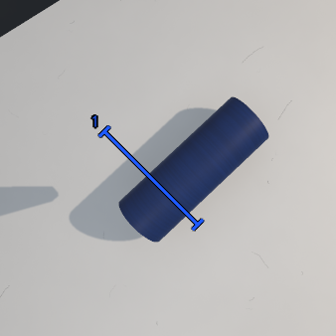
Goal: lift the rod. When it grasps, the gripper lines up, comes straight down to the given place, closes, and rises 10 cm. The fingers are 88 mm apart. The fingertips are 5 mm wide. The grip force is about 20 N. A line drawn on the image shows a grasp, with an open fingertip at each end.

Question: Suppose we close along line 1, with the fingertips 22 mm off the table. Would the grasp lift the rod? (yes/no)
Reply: yes
